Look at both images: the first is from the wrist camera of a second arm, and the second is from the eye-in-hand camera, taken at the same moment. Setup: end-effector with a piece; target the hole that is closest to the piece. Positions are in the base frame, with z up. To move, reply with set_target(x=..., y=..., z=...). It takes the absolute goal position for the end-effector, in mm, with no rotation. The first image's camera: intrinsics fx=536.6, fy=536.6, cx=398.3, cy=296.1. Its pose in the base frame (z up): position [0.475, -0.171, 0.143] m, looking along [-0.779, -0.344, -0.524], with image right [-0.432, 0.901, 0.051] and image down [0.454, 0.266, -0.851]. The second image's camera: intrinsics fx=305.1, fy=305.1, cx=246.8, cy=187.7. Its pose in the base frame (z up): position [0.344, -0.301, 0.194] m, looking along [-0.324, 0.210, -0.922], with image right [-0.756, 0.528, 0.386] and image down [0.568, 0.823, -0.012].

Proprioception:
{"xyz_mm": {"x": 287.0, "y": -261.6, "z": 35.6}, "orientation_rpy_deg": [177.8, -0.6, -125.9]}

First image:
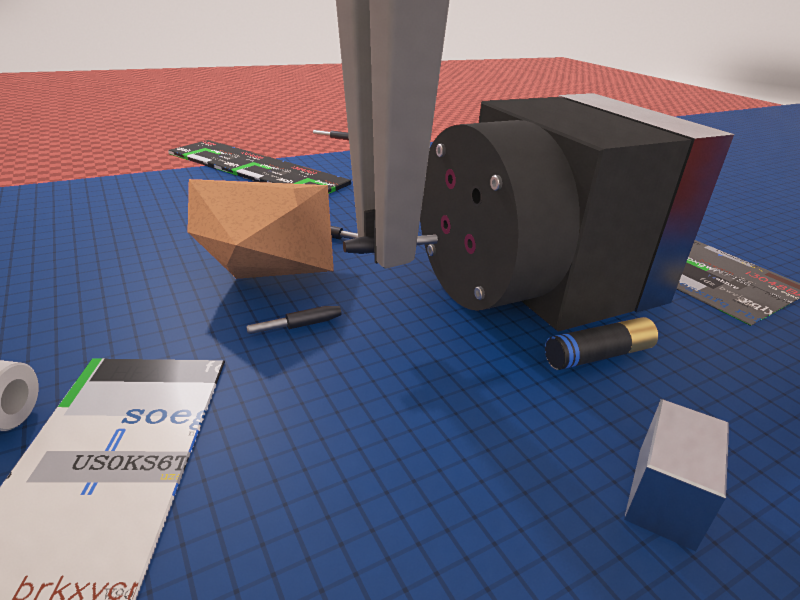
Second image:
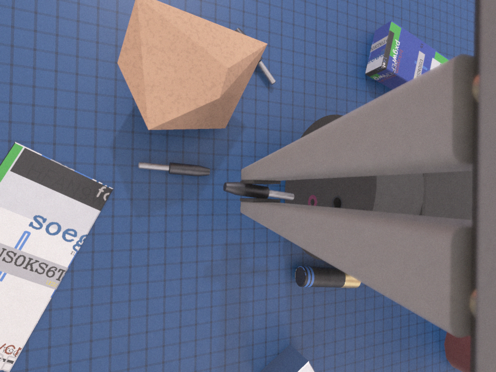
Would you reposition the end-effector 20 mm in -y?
set_target(x=287.0, y=-281.6, z=35.6)
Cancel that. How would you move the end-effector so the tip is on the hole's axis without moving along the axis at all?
set_target(x=288.5, y=-259.8, z=31.5)
